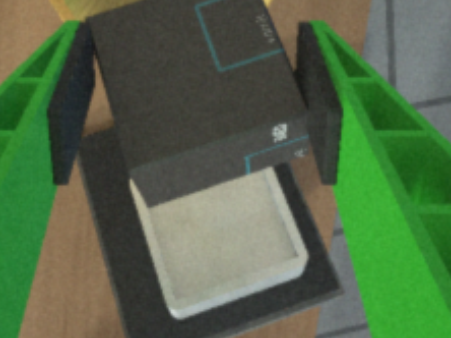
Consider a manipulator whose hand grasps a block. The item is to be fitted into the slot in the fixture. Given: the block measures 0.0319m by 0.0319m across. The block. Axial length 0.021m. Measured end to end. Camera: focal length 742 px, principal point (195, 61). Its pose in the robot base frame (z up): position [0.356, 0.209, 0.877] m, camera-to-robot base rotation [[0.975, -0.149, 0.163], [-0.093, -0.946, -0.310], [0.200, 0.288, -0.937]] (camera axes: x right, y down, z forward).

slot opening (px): (216, 217)
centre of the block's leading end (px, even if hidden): (203, 109)
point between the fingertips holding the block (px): (195, 52)
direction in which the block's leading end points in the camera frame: [0.10, 0.45, 0.89]
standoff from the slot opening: 69 mm
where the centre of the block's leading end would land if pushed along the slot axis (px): (212, 210)
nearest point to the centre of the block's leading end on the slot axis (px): (207, 118)
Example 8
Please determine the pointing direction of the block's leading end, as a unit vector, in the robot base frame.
[0.18, -0.71, -0.68]
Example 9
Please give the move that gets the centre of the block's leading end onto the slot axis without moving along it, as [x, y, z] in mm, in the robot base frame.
[0.4, -1.5, 1.6]
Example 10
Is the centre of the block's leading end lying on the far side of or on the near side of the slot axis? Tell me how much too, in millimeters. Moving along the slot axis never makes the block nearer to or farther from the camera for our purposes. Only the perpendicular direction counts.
far side, 2 mm
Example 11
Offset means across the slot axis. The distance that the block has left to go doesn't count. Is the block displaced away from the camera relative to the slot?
Yes
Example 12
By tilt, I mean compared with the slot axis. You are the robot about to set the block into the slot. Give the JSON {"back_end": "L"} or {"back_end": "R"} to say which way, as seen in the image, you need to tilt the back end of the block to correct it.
{"back_end": "R"}
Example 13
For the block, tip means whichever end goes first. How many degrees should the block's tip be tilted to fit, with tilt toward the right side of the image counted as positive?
-3°
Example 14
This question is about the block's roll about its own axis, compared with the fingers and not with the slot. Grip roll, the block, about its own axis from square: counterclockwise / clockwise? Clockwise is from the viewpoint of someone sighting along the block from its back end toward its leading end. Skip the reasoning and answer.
counterclockwise
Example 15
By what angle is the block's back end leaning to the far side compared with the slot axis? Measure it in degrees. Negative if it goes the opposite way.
-1
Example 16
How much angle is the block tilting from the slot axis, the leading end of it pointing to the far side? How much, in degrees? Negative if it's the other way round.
1
